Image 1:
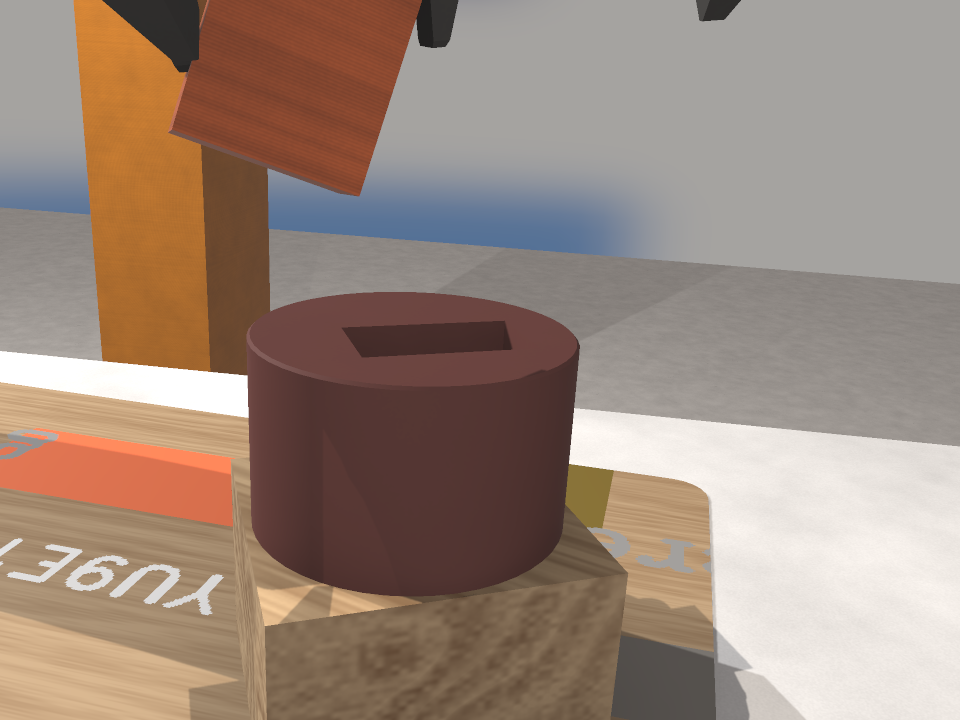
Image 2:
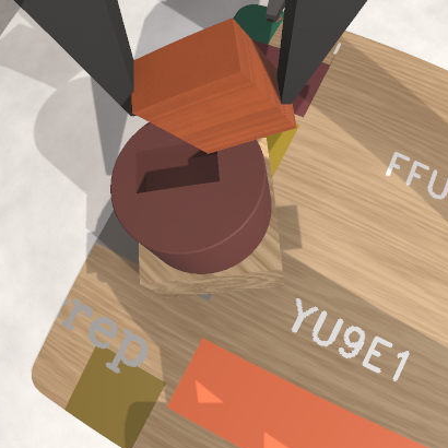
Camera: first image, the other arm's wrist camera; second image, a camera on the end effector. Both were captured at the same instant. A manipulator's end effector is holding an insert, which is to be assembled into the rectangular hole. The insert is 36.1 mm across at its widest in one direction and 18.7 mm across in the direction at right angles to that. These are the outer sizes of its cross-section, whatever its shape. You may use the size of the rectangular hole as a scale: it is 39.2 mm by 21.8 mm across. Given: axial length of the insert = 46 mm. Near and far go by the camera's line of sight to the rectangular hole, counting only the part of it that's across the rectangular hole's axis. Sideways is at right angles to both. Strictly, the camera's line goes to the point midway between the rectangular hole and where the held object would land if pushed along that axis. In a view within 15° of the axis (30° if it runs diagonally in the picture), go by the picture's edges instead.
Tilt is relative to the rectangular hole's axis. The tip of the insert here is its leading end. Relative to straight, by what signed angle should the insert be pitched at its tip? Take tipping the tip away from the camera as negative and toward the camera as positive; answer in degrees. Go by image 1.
-11°
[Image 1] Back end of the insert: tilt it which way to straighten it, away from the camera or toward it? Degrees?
Toward the camera, 11°
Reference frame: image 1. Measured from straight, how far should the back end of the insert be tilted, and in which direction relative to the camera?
11°, toward the camera
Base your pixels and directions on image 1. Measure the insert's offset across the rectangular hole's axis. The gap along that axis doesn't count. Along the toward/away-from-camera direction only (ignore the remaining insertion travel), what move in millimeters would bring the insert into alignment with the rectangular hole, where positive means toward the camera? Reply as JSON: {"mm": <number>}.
{"mm": -4.8}
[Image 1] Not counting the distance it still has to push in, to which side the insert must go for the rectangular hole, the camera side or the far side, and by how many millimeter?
To the far side, 4.8 mm.
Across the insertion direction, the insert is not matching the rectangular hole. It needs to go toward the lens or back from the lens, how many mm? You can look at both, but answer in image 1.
Back from the lens, 4.8 mm.
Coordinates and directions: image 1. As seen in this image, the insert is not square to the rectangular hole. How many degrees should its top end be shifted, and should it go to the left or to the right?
17 degrees, to the left
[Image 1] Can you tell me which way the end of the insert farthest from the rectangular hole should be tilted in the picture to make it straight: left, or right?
Left
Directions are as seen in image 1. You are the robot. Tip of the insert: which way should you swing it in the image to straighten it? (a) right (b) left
a
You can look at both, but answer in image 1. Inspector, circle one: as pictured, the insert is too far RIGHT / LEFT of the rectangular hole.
Left
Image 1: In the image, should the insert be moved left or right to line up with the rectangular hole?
Right
